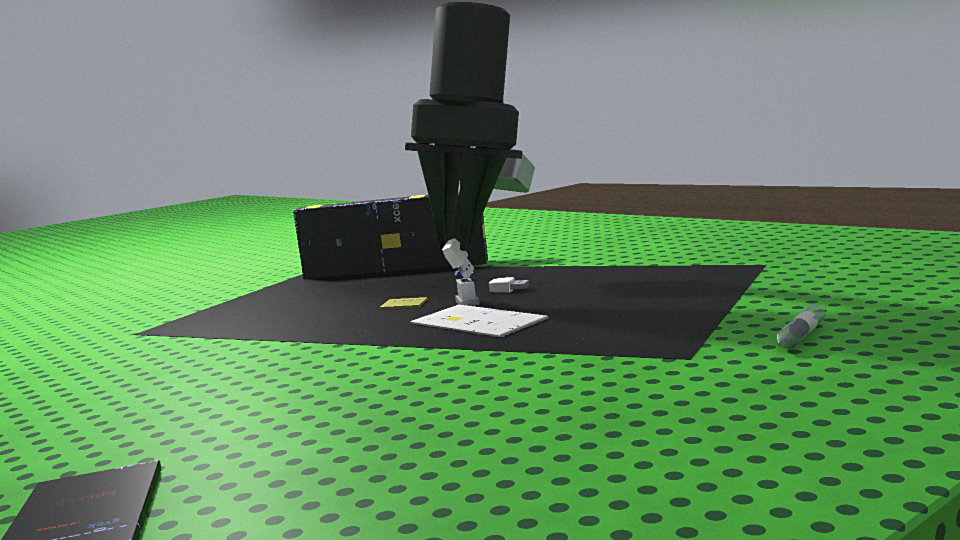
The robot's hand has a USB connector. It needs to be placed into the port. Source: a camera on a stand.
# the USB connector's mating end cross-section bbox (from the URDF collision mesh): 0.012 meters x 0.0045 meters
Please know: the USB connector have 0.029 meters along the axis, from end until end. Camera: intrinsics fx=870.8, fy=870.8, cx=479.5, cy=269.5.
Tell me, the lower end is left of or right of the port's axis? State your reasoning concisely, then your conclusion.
Lower end at (469, 273), port at (465, 280)
Gap along the axis ≈ 4.1 mm
Pushed straight in, it lands at (470, 279)
Its miss has a component of 5.4 px right
Scale that way ≈ 1.32 px/mm
Offset = 5.4 / 1.32 = 4.1 mm
=> right

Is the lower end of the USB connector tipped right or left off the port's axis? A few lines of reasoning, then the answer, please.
Lower end at (469, 273)
20 mm back along its center line: (455, 253)
If it were straight, that would be at (466, 248)
The difference has a component of 12.0 px left
At about 1.33 px/mm, that's 12.0 / 1.33 = 9.0 mm
Its back end leans asin(9.0 / 20) = 27° that way, so its lower end points right
=> right

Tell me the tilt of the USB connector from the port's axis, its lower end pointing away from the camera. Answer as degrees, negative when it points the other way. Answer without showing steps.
12

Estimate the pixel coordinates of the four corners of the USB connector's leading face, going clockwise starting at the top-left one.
(470, 270), (474, 268), (469, 277), (464, 279)

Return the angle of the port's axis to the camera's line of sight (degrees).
78°

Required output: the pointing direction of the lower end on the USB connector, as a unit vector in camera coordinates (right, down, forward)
[0.54, 0.76, 0.36]
